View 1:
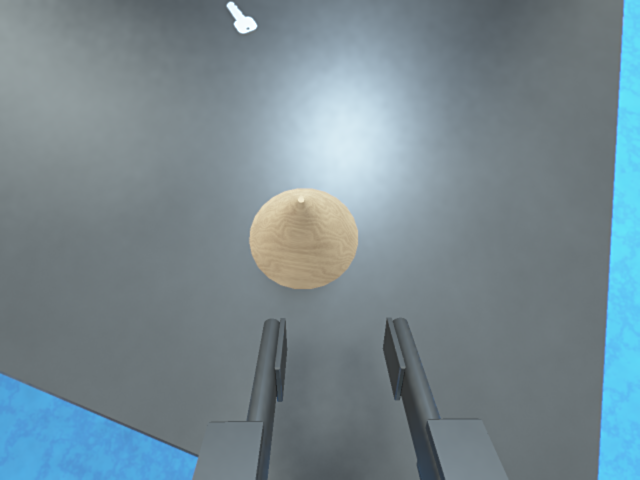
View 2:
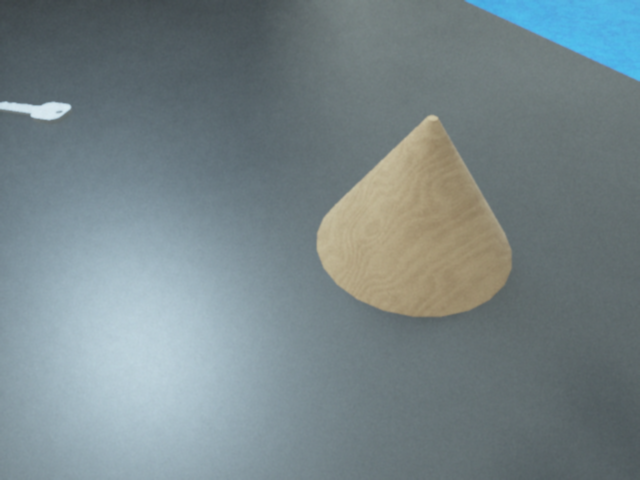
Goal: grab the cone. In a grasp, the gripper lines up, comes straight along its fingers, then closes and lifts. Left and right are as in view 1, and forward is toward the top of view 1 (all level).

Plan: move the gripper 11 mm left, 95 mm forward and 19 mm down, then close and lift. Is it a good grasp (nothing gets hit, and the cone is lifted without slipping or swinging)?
No

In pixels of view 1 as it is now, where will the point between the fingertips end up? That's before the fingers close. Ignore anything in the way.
(313, 181)
